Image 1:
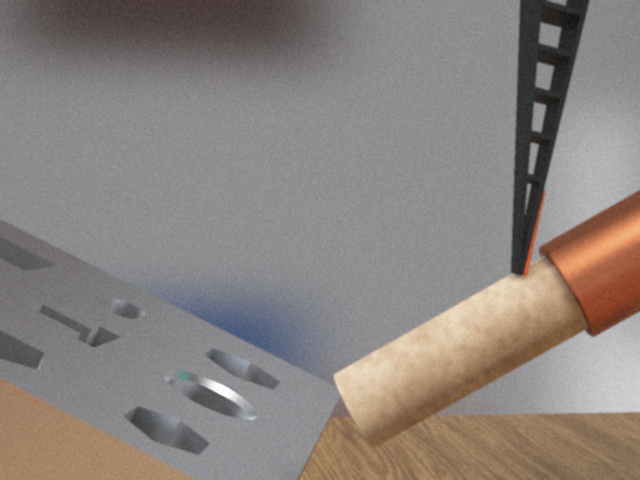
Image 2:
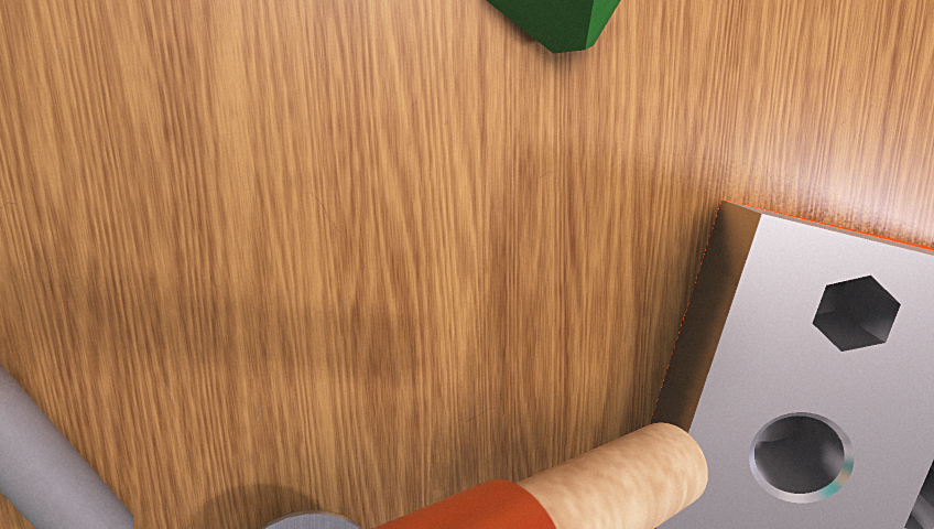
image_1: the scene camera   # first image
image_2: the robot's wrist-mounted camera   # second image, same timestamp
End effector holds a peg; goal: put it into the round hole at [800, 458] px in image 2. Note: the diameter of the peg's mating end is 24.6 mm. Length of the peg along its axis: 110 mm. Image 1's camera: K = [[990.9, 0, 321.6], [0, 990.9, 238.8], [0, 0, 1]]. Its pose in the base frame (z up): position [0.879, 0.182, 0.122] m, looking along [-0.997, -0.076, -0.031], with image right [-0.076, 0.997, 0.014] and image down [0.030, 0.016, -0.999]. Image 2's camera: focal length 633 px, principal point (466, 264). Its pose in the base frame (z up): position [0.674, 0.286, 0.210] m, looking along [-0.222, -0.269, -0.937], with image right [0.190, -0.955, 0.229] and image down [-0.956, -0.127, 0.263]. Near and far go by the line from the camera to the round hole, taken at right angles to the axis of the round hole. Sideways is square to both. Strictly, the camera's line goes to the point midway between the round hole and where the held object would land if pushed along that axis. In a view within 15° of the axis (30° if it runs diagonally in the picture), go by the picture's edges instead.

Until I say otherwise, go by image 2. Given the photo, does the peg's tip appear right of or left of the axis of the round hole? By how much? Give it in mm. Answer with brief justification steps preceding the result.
Tip at (667, 463), round hole at (800, 458)
Gap along the axis ≈ 12.8 mm
Pushed straight in, it lands at (663, 444)
Its miss has a component of 119.4 px left
Scale that way ≈ 3.3 px/mm
Offset = 119.4 / 3.3 = 36.2 mm
Final answer: Left, 36.2 mm
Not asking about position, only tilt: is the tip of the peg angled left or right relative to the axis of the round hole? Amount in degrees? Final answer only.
Right, 28°
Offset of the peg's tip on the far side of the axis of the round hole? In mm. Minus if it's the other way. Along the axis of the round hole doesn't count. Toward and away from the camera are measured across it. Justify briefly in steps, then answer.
Image 2: tip at (667, 463), round hole at (800, 458)
Image 1: tip at (354, 410), round hole at (211, 394)
Let g be the gap along the axis, d the offset away from image 2's camera, and s the offset to the right in image 2
s ≈ -36.1 mm
In image 2 it looks -14.7 mm out along the axis: 0.5 g + 0.86 d + 0.14 s = -14.7
In image 1 it looks 13.4 mm out along the axis: 0.97 g + 0.22 d - 0.14 s = 13.4
Solving: g = 12.8 mm, d = -18.7 mm
Final answer: -18.7
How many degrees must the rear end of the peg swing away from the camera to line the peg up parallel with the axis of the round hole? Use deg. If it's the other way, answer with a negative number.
22
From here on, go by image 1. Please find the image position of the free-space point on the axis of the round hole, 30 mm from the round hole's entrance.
(254, 302)
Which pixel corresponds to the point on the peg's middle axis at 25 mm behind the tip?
(427, 369)
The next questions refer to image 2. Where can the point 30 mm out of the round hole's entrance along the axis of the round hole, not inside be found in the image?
(837, 511)
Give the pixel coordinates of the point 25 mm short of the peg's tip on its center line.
(623, 488)
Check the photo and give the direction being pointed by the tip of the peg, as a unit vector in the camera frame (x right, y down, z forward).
[0.71, -0.04, 0.71]
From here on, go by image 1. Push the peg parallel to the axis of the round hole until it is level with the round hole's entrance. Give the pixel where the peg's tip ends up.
(336, 448)
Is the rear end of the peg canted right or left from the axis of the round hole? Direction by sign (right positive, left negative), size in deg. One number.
34
